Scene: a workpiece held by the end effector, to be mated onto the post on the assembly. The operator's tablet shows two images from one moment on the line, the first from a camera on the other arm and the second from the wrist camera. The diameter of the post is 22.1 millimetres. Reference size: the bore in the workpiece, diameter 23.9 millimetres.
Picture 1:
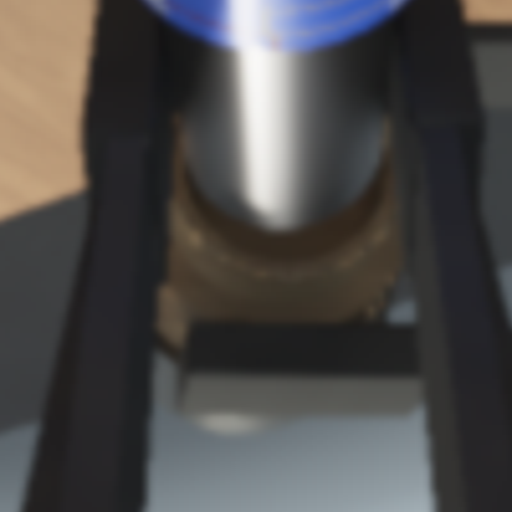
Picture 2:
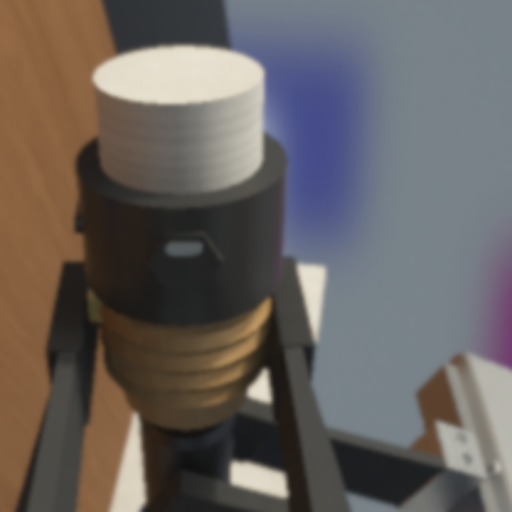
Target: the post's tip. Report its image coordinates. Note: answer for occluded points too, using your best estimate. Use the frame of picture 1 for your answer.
(282, 140)

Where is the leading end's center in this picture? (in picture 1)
(286, 164)

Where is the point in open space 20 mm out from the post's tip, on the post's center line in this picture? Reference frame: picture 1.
(284, 204)

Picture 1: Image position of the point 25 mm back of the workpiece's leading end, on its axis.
(262, 237)

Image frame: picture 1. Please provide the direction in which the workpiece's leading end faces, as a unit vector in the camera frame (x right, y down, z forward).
[0.05, -0.47, -0.88]

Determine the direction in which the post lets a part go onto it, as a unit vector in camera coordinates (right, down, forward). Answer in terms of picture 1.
[-0.08, -0.47, -0.88]

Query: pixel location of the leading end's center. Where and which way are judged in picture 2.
(186, 385)

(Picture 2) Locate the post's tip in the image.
(186, 405)

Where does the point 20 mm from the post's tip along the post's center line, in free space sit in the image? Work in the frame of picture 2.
(185, 344)

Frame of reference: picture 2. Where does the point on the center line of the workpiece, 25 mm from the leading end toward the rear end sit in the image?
(184, 291)

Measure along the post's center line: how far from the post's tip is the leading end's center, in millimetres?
7 mm

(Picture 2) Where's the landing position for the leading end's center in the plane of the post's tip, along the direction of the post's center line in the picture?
(186, 407)

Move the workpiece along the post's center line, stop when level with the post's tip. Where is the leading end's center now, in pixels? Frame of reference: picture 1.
(285, 139)

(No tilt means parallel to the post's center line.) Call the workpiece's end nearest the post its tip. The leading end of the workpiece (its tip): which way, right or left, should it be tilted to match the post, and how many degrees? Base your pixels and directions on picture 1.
Left, 7°

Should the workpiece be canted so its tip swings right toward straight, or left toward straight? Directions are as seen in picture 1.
Left

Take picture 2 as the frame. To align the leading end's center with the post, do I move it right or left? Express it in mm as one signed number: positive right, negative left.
0
